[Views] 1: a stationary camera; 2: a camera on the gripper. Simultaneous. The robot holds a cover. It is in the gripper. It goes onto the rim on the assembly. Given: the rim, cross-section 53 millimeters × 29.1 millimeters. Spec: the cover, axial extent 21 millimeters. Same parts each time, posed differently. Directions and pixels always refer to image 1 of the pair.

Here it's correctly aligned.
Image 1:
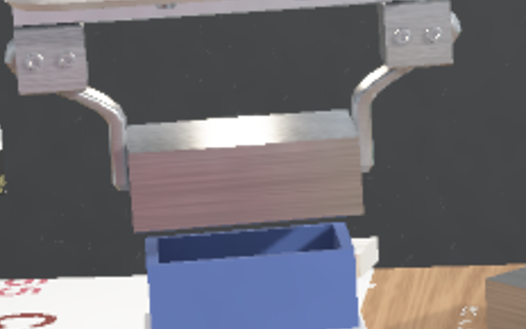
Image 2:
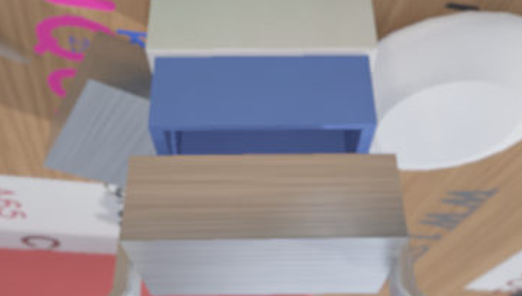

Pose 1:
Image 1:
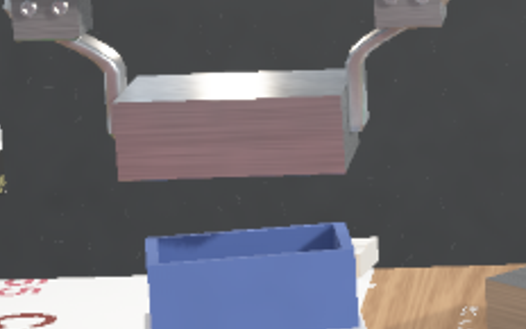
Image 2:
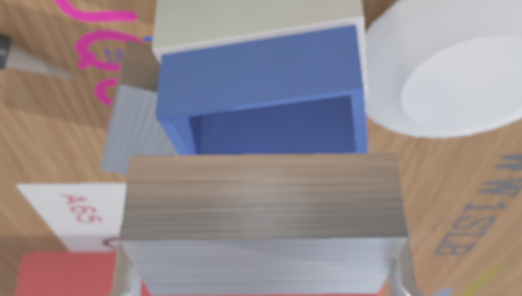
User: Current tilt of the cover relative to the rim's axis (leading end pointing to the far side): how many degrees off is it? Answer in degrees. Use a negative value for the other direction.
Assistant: 0
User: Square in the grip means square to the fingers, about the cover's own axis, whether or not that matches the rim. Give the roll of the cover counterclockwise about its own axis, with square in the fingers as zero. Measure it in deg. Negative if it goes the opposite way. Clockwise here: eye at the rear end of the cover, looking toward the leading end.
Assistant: 0
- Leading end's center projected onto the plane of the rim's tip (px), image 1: [246, 238]
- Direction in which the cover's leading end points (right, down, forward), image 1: [0.04, 0.98, 0.21]
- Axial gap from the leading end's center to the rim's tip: 20.4 mm

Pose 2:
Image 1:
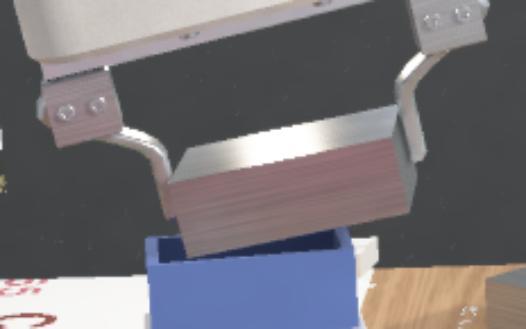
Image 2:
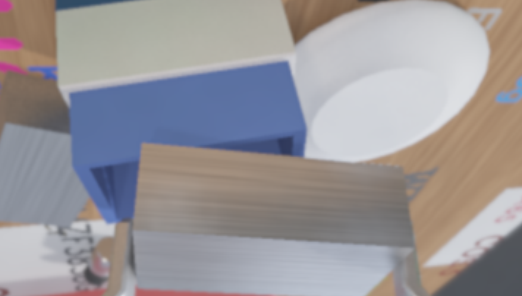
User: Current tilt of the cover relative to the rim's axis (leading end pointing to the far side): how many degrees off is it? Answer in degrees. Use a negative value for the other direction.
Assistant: 1
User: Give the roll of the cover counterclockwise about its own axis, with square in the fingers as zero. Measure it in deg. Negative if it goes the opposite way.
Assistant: -10
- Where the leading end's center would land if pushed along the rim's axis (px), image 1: [306, 239]
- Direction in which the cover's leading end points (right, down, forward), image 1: [0.22, 0.95, 0.24]
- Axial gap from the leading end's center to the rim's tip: 5.9 mm

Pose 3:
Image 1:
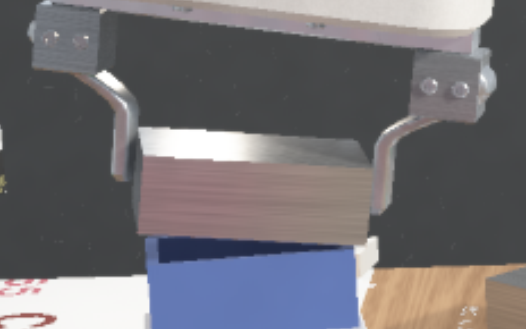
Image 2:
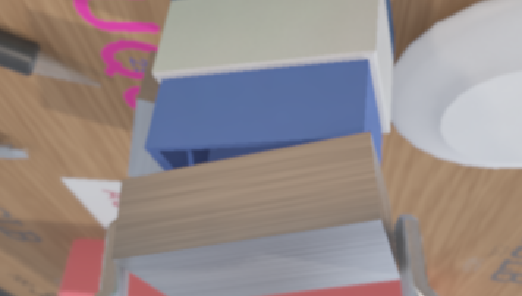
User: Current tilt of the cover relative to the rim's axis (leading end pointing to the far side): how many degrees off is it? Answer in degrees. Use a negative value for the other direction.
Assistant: 0
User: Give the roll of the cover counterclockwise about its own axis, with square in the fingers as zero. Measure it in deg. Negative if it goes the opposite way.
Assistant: 18
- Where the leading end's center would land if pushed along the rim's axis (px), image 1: [248, 243]
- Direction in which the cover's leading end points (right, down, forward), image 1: [-0.10, 0.98, 0.19]
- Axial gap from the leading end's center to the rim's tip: 5.1 mm

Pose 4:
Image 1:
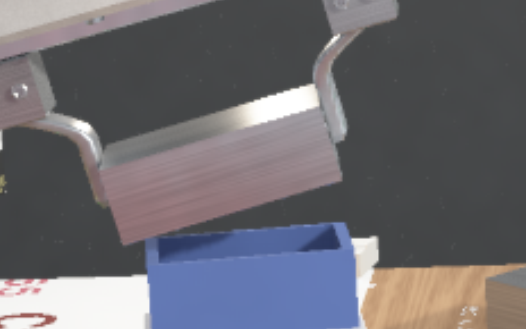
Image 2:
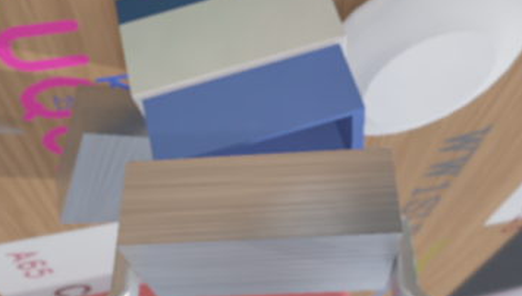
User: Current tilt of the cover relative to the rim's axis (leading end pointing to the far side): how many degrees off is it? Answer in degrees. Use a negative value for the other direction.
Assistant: -2
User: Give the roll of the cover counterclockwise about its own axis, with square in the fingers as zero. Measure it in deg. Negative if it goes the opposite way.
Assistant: 5
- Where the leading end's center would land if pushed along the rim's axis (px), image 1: [236, 238]
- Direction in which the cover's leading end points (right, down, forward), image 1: [0.27, 0.94, 0.20]
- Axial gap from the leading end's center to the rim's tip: 10.4 mm
